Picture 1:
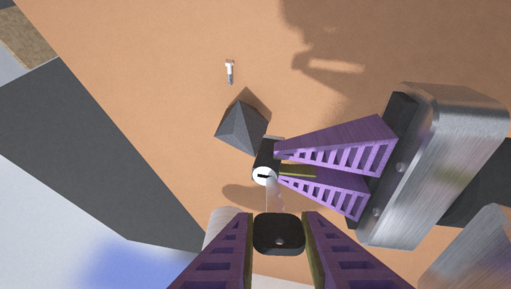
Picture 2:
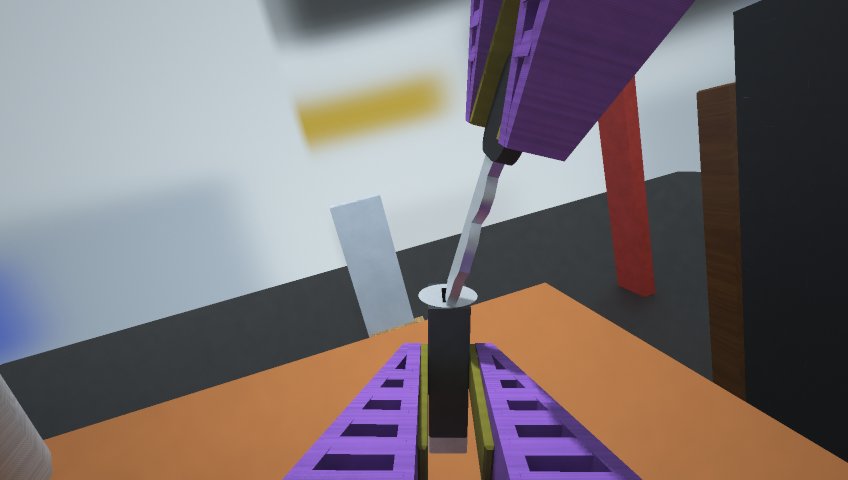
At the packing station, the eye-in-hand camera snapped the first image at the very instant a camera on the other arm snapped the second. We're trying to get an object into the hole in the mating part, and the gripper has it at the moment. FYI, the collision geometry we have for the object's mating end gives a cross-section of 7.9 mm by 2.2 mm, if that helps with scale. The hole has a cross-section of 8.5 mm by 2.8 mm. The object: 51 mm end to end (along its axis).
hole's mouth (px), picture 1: (264, 176)
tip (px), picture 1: (272, 178)
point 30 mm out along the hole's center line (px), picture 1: (253, 219)
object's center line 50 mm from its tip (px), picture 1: (279, 248)
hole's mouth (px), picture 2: (447, 295)
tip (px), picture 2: (450, 300)
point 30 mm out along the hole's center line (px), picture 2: (448, 166)
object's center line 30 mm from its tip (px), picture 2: (491, 172)
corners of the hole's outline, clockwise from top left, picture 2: (441, 288), (452, 288), (454, 302), (442, 302)
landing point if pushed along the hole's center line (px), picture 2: (450, 303)
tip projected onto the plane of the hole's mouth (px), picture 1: (272, 177)
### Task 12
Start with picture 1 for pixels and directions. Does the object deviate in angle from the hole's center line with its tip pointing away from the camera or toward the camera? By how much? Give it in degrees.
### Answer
away, 15 degrees
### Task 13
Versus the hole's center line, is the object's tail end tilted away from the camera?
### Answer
no
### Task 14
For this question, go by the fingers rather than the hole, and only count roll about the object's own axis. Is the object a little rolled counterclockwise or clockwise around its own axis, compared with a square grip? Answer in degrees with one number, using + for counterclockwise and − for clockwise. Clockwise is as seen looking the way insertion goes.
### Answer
-4
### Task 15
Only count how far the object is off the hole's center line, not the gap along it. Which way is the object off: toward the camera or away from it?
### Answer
Toward the camera, 0.8 mm.
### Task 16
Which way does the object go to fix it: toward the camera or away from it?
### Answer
Away from the camera, 0.8 mm.
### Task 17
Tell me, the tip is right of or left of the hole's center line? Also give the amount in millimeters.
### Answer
right, 4.6 mm
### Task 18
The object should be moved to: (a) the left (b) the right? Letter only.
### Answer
a
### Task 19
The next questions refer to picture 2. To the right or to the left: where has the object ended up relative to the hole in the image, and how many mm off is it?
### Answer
To the right, 0.6 mm
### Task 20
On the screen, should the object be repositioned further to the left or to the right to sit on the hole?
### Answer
It should be repositioned further to the left.
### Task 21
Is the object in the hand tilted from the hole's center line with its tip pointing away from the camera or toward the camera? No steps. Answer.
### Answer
away
